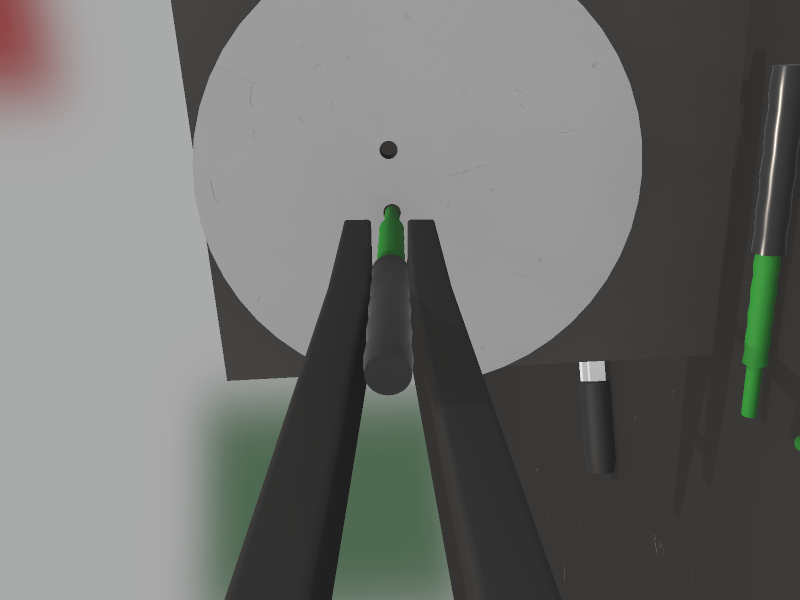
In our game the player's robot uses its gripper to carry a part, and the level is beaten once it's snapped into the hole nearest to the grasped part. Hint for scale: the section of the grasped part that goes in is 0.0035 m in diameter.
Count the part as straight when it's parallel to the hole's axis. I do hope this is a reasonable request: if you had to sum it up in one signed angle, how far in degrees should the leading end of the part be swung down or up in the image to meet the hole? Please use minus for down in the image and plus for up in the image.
-2°
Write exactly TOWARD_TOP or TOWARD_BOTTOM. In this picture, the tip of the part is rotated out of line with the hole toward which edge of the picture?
TOWARD_TOP
